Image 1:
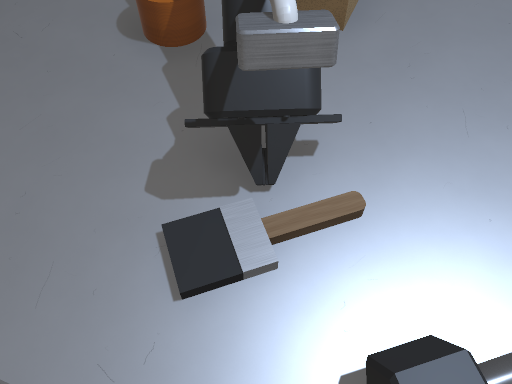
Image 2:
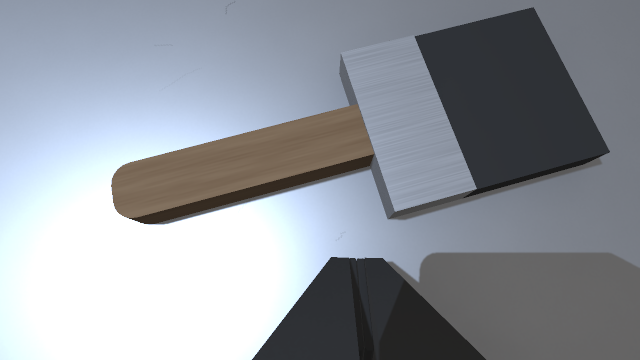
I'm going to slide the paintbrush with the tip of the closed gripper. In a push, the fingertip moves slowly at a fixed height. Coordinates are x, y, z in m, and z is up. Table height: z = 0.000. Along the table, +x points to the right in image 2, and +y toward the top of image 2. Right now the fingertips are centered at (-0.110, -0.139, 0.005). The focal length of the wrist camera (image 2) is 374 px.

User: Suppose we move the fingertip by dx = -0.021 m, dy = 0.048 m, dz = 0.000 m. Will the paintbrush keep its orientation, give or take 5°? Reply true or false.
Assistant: false
